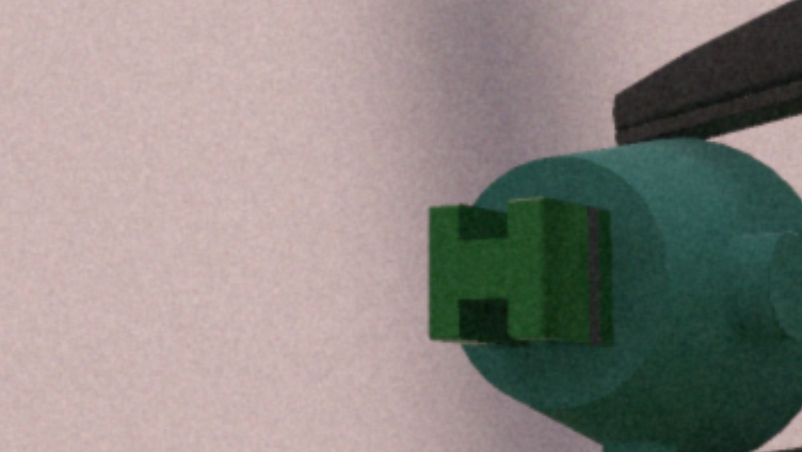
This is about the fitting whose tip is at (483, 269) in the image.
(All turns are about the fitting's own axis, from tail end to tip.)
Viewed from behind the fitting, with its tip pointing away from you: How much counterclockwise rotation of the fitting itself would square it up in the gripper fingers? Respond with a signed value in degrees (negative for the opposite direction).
-9.4
